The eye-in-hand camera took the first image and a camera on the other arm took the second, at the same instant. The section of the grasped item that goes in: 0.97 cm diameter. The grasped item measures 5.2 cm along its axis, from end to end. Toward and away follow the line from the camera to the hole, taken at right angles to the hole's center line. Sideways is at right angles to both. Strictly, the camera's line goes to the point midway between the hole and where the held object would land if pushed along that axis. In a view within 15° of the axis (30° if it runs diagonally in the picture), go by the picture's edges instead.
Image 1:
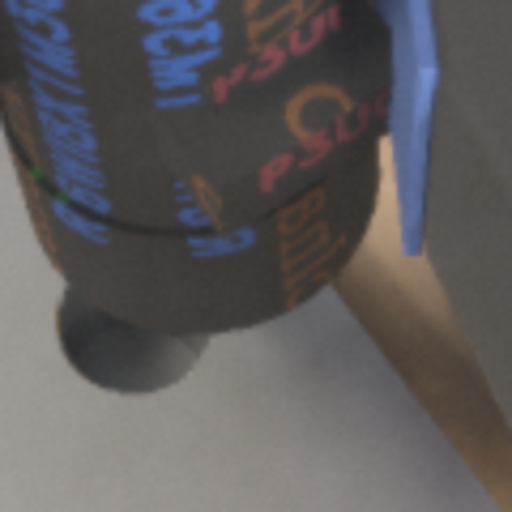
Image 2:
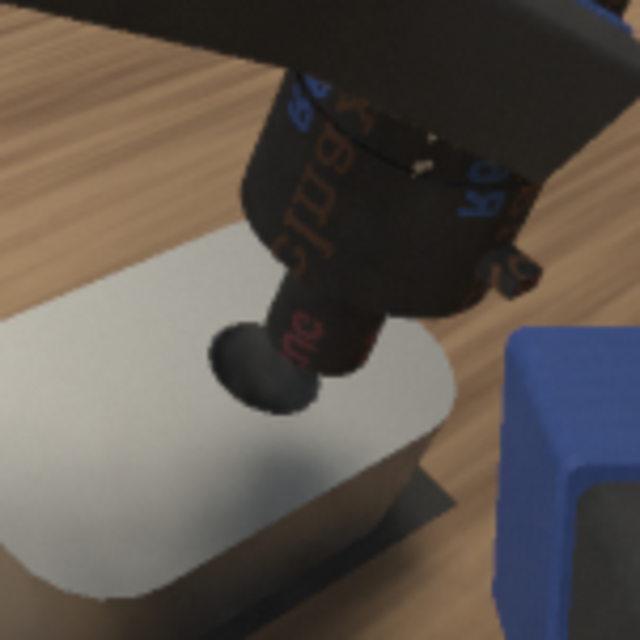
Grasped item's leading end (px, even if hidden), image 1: (217,259)
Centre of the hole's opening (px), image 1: (133,320)
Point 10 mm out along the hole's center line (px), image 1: (131,260)
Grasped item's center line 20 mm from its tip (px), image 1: (193,118)
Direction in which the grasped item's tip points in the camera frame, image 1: [0.09, 0.55, 0.83]
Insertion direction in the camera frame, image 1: [0.00, 0.55, 0.83]
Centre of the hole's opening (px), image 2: (265,367)
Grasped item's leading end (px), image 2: (315,340)
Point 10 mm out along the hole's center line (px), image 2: (302,296)
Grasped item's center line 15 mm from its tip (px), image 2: (375,211)
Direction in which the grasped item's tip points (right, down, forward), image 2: [-0.30, 0.79, 0.54]
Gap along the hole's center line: 11 mm
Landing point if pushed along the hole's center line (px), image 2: (274,416)
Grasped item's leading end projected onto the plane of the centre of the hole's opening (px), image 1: (215,322)
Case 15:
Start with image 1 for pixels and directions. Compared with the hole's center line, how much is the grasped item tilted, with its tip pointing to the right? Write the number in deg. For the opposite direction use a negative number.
5
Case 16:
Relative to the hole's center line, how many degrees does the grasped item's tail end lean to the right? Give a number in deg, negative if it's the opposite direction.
-5
